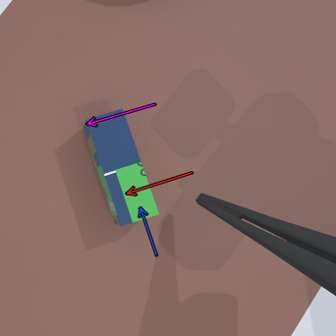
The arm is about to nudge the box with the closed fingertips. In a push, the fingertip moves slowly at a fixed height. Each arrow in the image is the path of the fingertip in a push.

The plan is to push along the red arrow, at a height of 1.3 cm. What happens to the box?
It slides, and turns clockwise by about 20° (seen from above).
